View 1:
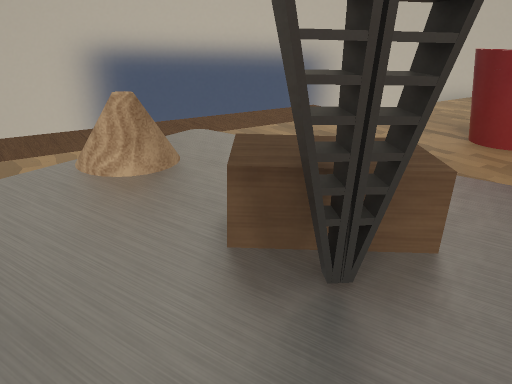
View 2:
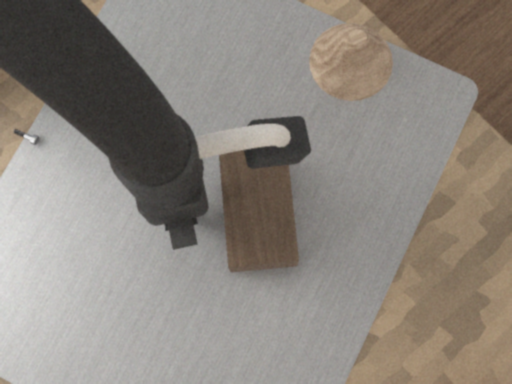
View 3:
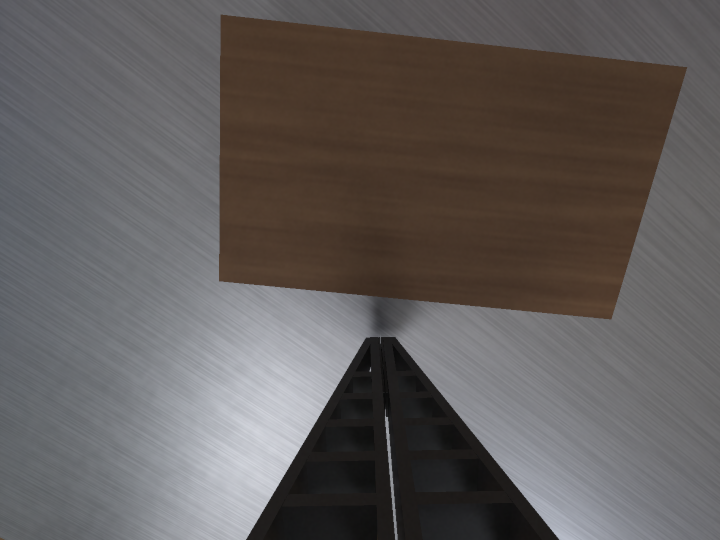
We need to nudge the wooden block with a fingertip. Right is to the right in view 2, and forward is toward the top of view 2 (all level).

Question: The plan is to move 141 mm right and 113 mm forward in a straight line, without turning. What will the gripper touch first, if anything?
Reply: The wooden block
